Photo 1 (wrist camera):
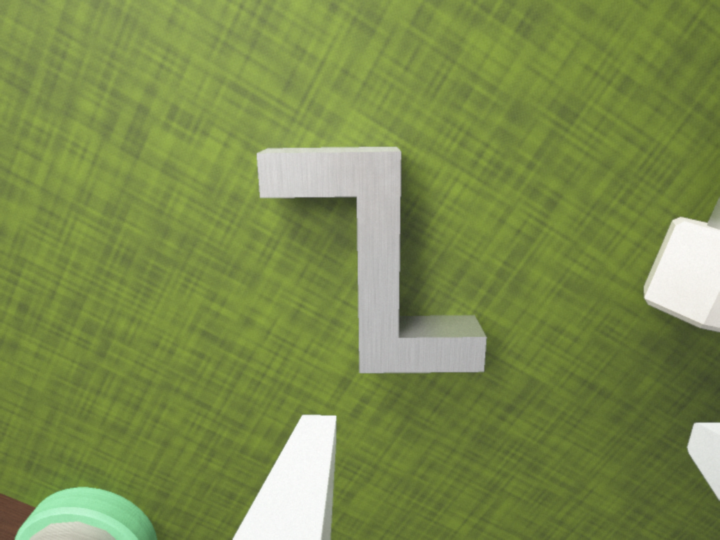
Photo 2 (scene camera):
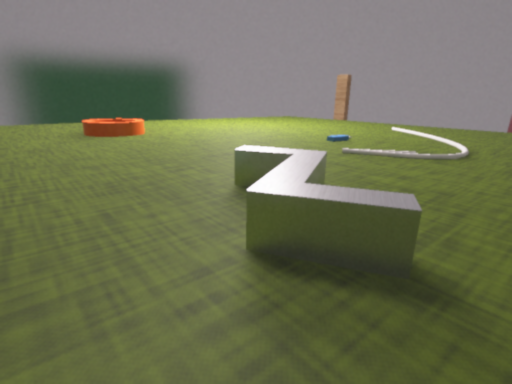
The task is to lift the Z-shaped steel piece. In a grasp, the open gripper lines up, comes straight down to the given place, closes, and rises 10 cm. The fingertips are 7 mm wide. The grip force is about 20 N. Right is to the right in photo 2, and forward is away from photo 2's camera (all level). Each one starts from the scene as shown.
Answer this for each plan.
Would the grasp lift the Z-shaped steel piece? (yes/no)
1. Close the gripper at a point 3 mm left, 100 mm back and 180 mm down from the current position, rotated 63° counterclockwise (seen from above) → no
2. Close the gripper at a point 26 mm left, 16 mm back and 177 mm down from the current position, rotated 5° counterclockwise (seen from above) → yes
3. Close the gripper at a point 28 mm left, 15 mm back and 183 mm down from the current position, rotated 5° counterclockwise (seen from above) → yes
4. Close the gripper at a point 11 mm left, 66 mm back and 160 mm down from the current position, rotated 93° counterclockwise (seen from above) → no
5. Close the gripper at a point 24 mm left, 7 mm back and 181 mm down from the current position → yes
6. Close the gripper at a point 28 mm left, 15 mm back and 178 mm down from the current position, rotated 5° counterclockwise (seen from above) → yes
